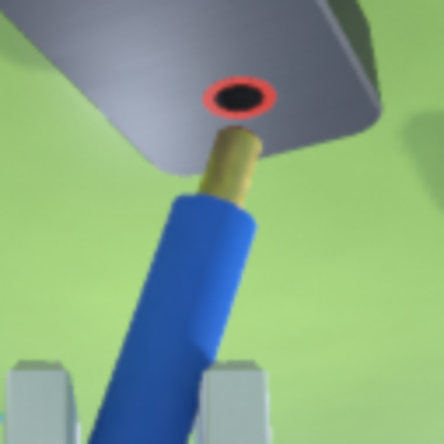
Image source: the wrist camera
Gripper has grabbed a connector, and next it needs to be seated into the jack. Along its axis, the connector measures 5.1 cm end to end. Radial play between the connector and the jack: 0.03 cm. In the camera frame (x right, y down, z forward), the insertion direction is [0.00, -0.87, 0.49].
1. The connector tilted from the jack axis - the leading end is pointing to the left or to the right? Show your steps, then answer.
Leading end at (240, 134)
30 mm back along its center line: (162, 370)
If it were straight, that would be at (254, 377)
The difference has a component of 91.9 px to the left
At about 9.46 px/mm, that's 91.9 / 9.46 = 9.7 mm
Its rear end leans asin(9.7 / 30) = 19° that way, so its leading end points to the right
Final answer: right
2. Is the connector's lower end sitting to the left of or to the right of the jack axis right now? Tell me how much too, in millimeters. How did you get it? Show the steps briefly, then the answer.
Leading end at (240, 134), jack at (239, 98)
Gap along the axis ≈ 4.8 mm
Pushed straight in, it lands at (238, 101)
Its miss has a component of 0.7 px to the left
Scale that way ≈ 8.31 px/mm
Offset = 0.7 / 8.31 = 0.1 mm
Final answer: 0.1 mm left
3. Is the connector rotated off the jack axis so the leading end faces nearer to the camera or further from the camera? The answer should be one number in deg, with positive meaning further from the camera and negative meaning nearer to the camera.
-2
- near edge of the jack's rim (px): (238, 83)
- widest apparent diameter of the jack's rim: 51 px
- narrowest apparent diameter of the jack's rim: 29 px
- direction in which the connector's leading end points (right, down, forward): [0.32, -0.86, 0.41]
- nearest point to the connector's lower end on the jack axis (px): (241, 131)
